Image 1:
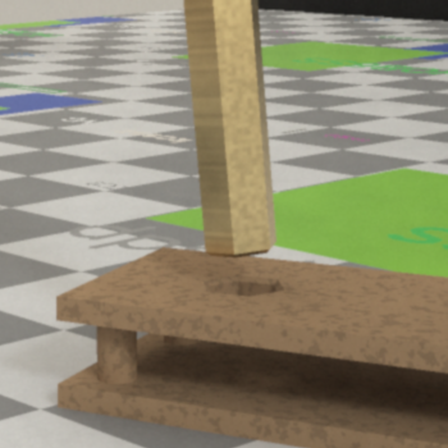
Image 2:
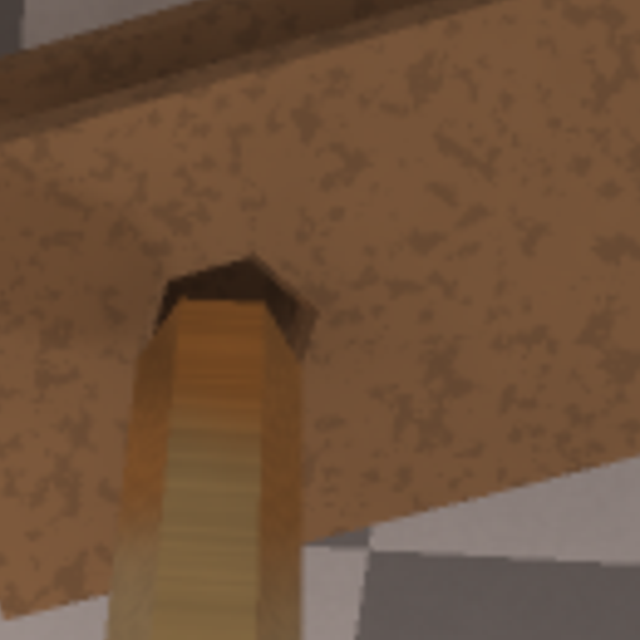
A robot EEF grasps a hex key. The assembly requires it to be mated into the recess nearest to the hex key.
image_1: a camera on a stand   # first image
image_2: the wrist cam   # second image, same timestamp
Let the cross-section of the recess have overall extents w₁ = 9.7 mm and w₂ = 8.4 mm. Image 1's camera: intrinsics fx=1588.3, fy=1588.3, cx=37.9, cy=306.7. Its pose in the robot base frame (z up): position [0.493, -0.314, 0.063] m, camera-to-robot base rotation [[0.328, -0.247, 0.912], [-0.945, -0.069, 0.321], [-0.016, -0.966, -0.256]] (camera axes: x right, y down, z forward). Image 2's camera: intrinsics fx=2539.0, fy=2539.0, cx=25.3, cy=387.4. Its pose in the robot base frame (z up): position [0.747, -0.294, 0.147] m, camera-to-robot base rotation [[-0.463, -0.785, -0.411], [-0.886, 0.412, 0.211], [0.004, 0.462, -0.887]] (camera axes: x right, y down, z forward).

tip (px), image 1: [241, 251]
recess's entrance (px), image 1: [243, 285]
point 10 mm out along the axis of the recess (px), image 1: [244, 206]
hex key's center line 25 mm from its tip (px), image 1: [224, 49]
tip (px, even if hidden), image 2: [219, 359]
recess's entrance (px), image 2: [227, 335]
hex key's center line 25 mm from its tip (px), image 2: [205, 608]
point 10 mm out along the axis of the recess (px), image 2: [240, 416]
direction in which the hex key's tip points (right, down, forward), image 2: [0.09, -0.49, 0.87]
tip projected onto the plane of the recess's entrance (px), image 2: [214, 327]
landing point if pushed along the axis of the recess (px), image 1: [241, 283]

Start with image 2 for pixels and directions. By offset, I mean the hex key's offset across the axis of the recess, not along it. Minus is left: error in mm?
-1 mm

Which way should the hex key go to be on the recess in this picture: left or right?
right

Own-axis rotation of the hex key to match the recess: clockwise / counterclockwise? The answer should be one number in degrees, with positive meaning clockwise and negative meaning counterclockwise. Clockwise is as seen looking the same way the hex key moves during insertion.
-18

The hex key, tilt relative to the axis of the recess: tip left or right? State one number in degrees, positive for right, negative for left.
6

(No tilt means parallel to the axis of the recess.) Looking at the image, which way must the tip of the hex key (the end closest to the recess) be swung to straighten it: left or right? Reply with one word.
left

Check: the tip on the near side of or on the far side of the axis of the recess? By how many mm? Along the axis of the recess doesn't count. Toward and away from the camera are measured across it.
near side, 1 mm

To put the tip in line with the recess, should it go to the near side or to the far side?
far side

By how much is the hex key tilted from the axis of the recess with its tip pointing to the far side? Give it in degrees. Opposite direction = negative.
-1

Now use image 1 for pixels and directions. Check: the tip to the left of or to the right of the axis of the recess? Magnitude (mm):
0 mm

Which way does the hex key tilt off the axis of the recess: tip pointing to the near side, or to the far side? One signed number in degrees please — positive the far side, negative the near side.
-2

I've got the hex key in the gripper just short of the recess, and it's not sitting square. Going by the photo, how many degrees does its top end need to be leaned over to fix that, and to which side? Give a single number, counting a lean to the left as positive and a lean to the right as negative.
-6°
